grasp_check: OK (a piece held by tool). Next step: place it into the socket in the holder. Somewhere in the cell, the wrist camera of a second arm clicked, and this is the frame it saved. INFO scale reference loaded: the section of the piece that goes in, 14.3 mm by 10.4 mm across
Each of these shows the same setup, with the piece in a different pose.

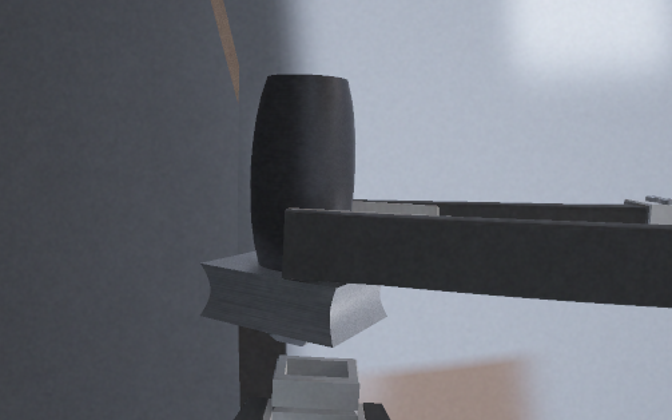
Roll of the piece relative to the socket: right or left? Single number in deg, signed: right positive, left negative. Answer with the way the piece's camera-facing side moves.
-28
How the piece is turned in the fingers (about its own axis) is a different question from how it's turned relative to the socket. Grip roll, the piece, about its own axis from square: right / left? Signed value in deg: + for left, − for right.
28
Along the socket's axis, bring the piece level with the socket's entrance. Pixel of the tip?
(293, 360)

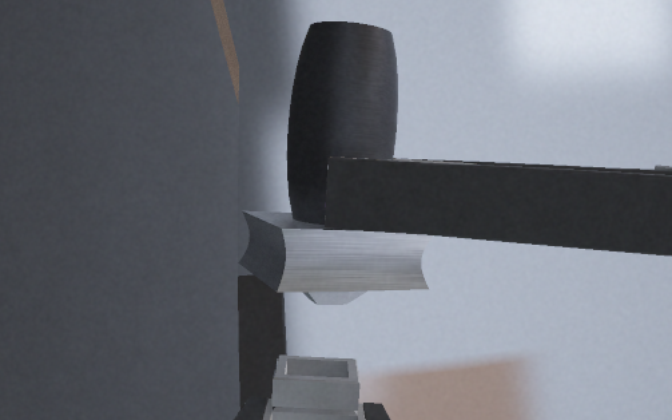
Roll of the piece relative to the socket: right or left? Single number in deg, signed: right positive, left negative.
24
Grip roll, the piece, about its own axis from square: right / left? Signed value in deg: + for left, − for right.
-24
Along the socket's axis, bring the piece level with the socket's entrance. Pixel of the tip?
(324, 368)

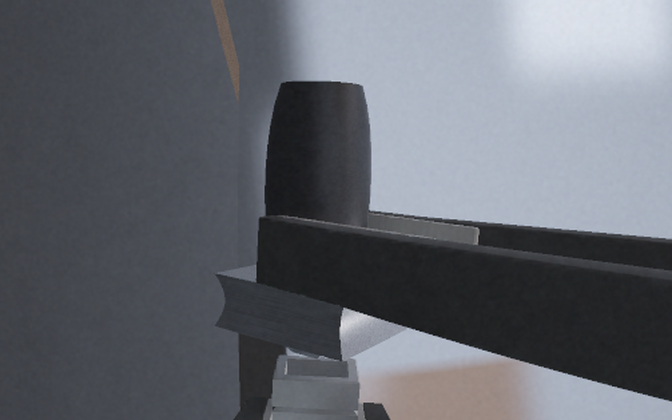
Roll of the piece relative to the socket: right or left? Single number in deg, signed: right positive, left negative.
-34
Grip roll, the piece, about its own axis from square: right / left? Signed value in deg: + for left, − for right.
0
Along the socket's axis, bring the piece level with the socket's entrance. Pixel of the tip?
(310, 366)

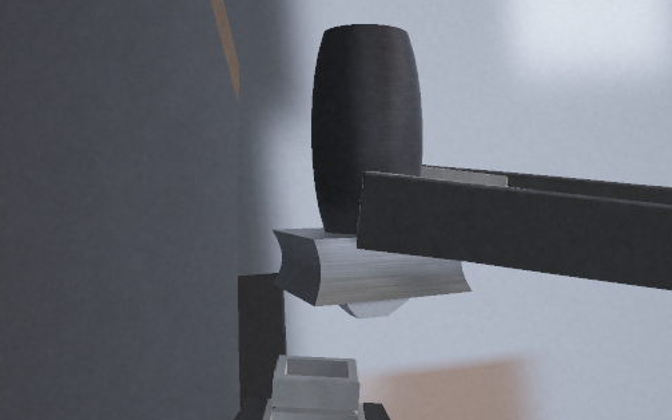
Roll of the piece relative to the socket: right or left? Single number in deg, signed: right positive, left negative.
21
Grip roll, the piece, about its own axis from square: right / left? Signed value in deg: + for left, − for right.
-21
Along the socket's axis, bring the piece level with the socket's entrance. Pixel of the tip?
(363, 379)

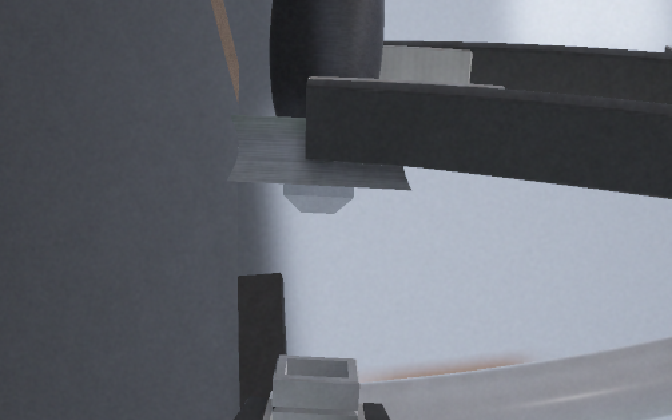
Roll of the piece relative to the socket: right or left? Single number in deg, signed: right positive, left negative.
1
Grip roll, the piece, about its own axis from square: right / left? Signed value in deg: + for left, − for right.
-2
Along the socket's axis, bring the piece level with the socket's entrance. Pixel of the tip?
(309, 378)

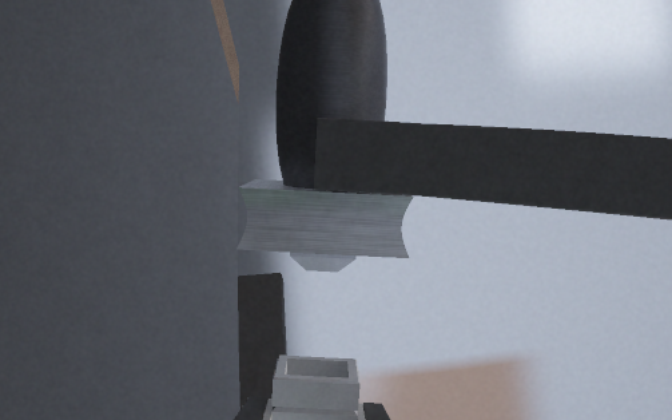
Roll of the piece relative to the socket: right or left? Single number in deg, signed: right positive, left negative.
0
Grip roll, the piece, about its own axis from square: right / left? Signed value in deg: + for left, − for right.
0
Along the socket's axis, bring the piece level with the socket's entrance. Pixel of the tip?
(317, 367)

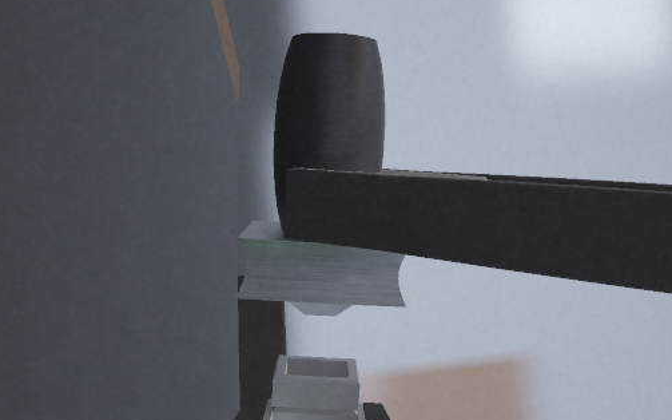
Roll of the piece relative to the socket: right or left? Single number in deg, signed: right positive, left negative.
0
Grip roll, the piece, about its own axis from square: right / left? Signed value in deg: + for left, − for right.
-19
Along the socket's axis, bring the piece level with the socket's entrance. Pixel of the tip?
(317, 367)

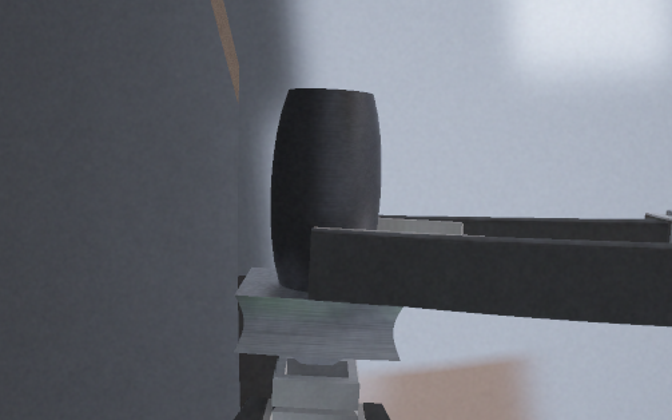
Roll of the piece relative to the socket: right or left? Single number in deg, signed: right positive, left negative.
0
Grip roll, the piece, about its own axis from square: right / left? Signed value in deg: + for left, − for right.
0
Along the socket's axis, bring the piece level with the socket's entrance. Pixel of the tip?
(316, 367)
